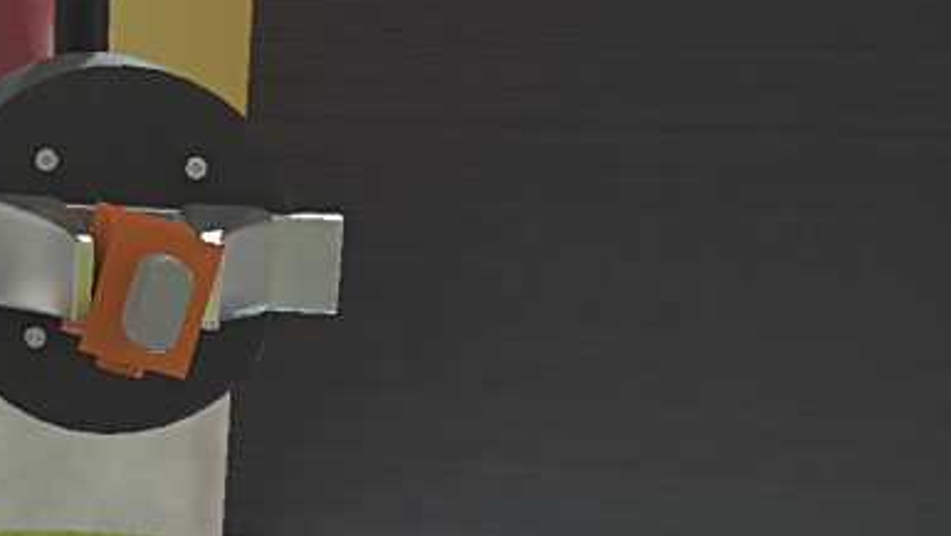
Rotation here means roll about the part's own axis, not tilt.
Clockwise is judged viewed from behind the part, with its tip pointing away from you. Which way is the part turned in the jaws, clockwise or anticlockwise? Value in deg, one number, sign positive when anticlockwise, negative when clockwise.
13
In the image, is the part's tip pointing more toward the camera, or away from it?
Toward
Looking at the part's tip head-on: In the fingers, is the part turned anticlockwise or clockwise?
Clockwise
